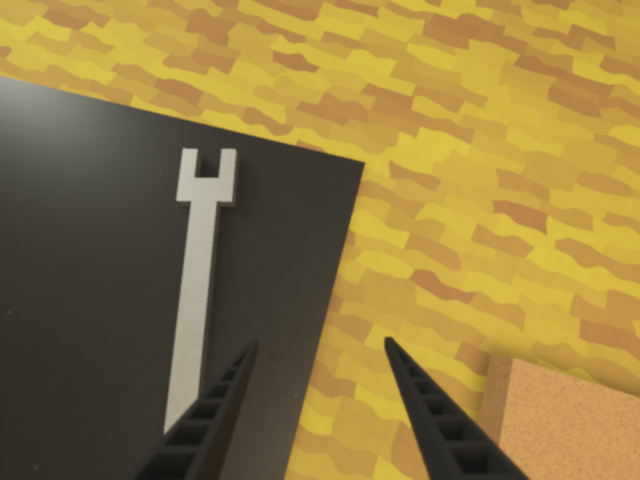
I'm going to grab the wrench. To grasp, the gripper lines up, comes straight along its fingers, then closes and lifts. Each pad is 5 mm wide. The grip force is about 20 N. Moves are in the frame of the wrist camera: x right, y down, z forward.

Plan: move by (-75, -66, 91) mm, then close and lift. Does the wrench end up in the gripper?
Yes

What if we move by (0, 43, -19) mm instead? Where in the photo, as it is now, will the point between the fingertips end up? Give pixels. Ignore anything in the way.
(321, 479)

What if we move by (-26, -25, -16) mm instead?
(247, 287)

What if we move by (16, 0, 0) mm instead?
(361, 343)

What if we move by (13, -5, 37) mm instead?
(347, 312)

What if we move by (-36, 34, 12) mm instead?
(239, 413)

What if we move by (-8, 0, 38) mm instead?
(304, 321)

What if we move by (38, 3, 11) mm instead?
(407, 343)

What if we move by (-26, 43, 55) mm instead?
(274, 391)
